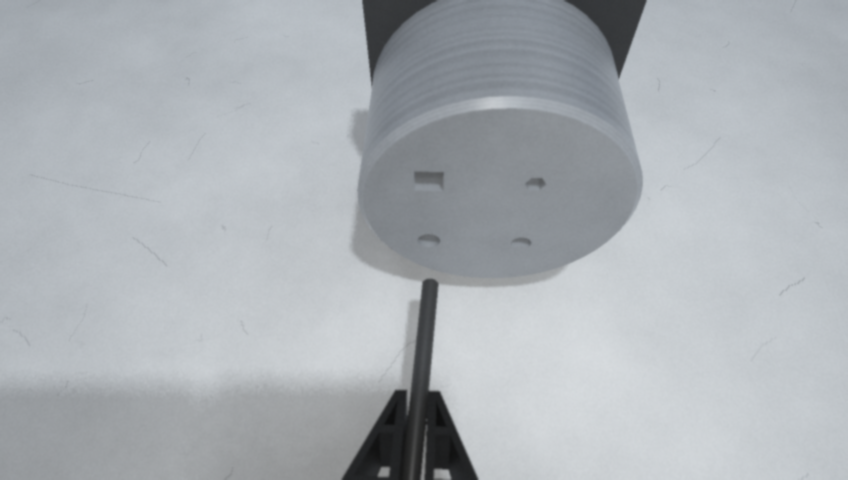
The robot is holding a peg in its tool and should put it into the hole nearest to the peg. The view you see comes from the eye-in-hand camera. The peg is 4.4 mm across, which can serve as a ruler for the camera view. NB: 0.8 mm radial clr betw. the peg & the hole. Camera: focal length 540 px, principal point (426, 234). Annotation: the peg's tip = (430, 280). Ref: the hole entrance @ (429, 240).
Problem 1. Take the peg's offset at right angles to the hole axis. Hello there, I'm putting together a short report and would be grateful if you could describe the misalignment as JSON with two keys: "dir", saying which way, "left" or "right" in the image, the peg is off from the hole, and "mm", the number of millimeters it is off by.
{"dir": "right", "mm": 1}

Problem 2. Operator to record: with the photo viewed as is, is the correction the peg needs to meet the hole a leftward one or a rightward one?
Leftward
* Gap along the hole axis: 10 mm
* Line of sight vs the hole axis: 56°
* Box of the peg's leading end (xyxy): [425, 278, 436, 283]
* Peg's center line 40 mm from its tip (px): (414, 442)

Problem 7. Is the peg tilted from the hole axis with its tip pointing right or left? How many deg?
Right, 3°
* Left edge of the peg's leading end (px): (425, 280)
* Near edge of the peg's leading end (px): (430, 278)
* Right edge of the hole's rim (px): (440, 241)
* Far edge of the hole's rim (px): (428, 247)

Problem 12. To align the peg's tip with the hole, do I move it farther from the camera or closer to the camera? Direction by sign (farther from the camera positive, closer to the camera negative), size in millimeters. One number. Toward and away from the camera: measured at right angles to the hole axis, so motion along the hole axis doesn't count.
-4

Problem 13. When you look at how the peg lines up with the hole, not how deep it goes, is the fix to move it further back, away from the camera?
No

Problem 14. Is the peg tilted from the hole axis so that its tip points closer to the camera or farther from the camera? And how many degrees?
Closer, 6°

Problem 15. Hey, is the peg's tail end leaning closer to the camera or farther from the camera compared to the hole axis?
Farther
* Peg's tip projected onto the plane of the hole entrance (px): (431, 249)
